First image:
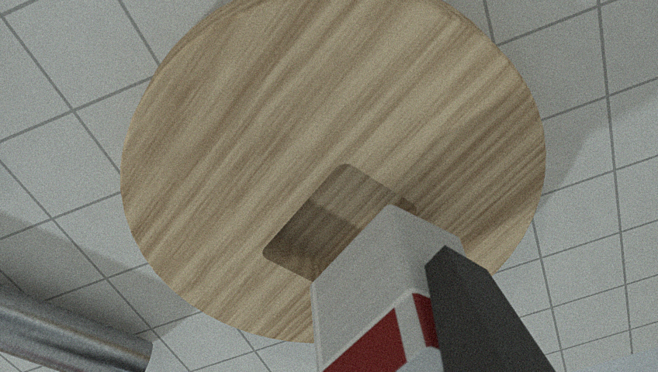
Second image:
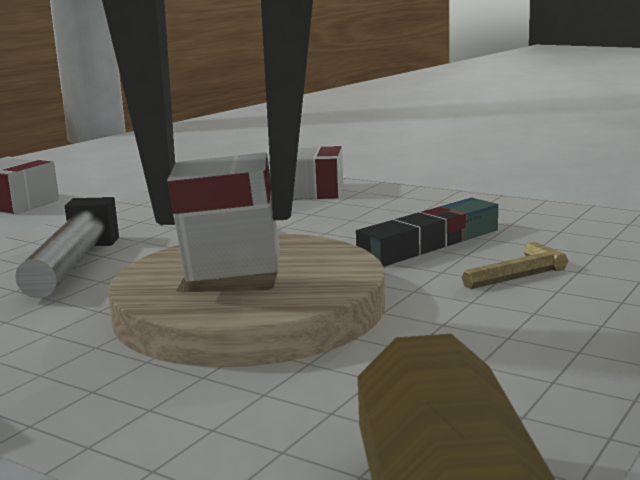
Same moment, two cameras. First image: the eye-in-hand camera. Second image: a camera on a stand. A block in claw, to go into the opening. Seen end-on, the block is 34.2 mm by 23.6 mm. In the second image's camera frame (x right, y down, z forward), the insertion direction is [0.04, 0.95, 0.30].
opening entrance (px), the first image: [338, 232]
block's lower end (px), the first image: [382, 263]
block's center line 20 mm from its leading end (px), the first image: [397, 329]
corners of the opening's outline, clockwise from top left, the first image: [343, 159], [421, 209], [334, 293], [258, 254]
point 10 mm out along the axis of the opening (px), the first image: [341, 257]
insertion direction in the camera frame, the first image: [-0.07, -0.56, 0.82]
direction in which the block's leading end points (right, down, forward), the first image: [-0.09, -0.63, 0.77]
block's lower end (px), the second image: [233, 264]
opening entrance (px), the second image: [228, 279]
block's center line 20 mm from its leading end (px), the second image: [226, 214]
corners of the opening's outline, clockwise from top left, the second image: [188, 268], [279, 266], [272, 290], [175, 292]
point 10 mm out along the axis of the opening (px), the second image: [226, 254]
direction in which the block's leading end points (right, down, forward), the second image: [0.11, 0.93, 0.36]
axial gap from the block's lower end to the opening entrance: 10 mm
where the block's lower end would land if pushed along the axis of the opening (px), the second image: [235, 288]
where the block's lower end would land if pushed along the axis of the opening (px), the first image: [377, 239]
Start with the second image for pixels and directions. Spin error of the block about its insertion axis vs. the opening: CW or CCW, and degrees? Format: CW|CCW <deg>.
CCW 3.5
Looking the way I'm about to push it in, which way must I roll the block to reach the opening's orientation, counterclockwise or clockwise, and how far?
Clockwise, 3.5°.
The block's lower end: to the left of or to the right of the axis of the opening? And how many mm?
right, 2 mm
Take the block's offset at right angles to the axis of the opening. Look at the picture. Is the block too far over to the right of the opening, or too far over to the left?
right
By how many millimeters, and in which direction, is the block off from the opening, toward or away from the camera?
11 mm toward the camera
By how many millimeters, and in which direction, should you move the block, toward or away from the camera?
11 mm away from the camera
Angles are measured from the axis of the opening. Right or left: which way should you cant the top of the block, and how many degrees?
Right, 3.9 degrees
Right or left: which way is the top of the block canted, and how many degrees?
Left, 3.9 degrees
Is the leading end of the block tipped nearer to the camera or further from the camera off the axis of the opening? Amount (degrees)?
further, 3.3°
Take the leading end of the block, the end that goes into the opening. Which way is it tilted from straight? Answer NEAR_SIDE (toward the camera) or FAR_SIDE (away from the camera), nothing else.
FAR_SIDE
